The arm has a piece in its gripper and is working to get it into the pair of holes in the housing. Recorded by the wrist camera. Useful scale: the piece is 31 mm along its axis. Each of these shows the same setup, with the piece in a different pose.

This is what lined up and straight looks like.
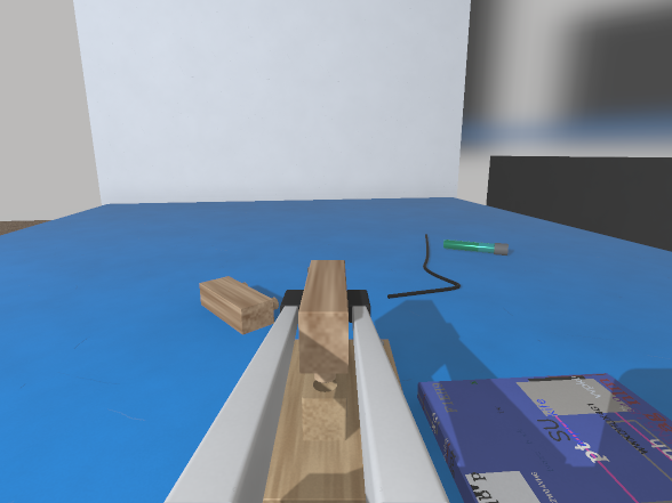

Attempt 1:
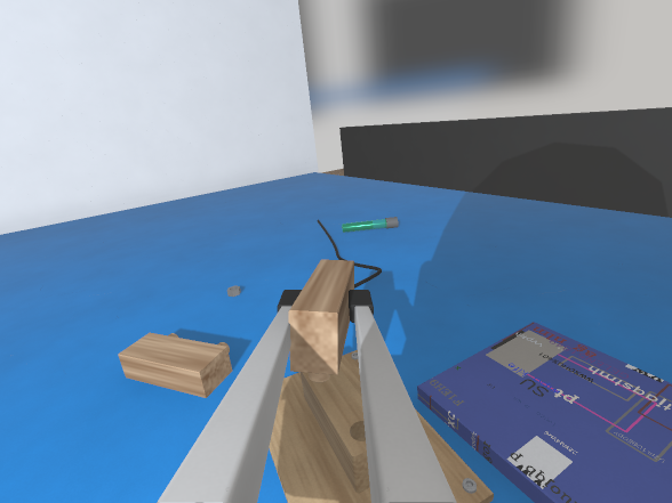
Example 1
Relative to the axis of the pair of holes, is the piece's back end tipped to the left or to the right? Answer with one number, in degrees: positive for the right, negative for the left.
6

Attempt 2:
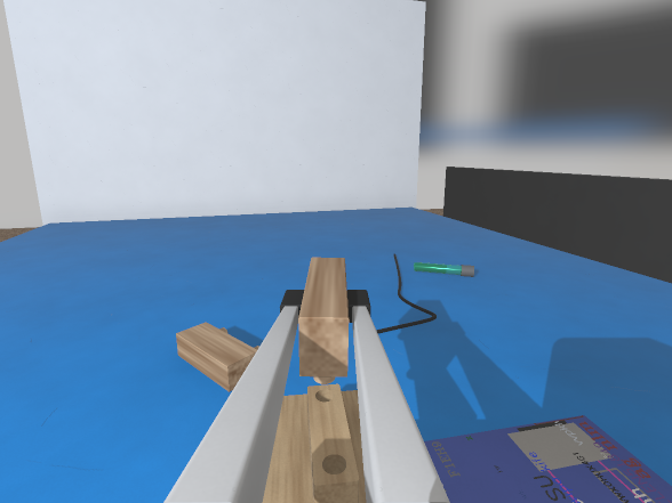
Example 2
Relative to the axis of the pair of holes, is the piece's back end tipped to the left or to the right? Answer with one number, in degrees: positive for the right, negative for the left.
1

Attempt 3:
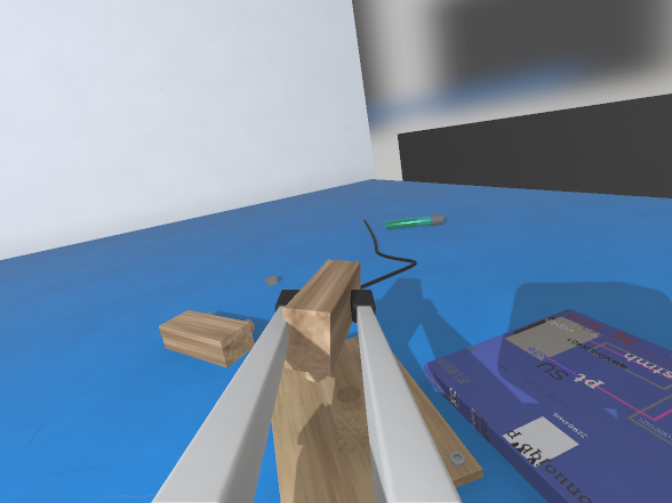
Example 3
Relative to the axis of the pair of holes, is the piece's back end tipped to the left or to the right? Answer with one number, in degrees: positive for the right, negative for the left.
9

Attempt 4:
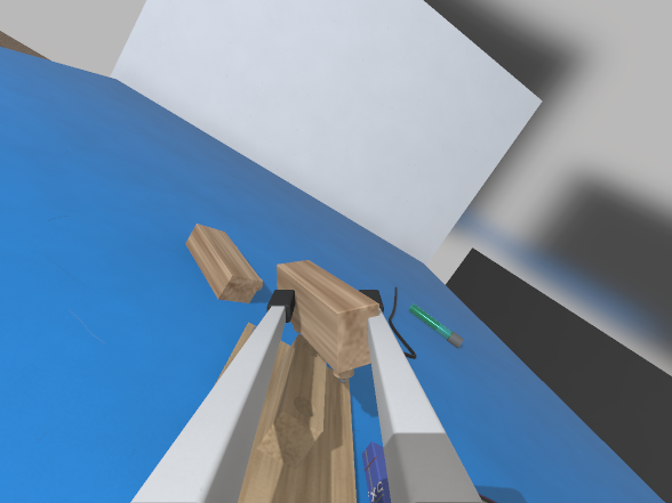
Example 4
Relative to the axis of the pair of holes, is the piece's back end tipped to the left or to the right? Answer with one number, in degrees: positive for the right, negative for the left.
-31

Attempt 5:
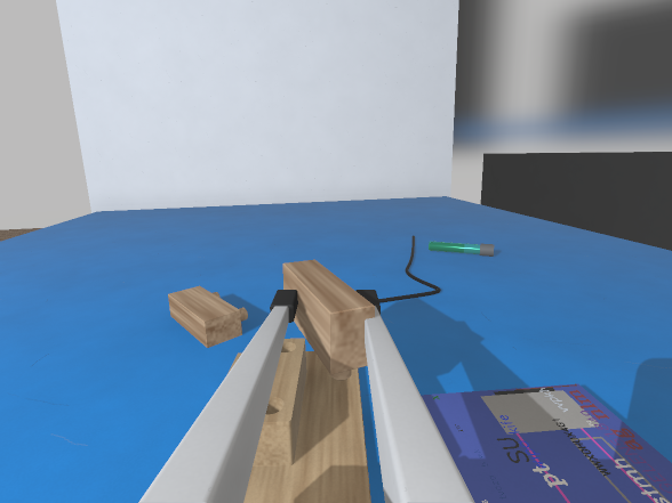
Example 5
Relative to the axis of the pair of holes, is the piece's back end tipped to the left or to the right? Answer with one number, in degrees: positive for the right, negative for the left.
1

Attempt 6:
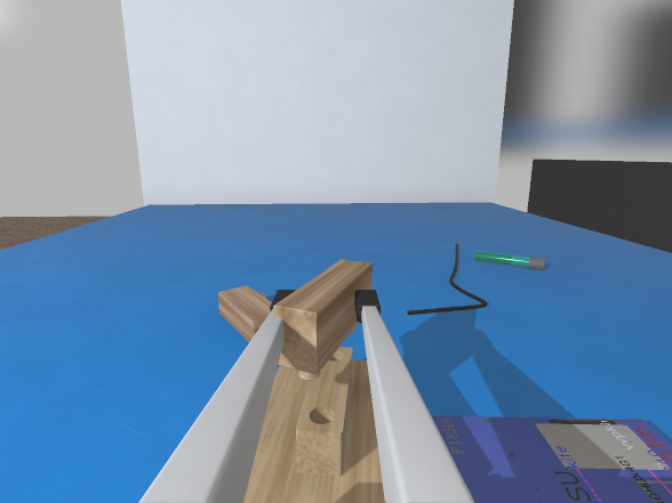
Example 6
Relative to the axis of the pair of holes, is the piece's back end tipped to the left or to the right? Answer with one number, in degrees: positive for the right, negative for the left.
0

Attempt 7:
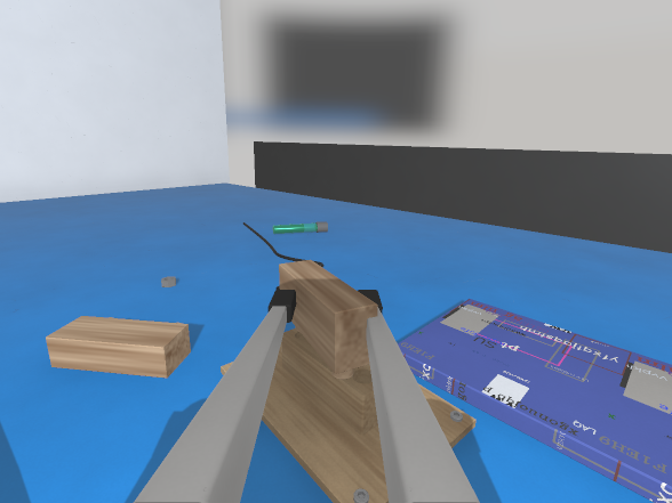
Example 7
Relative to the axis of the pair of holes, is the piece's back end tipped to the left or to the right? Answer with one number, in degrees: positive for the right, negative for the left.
-1
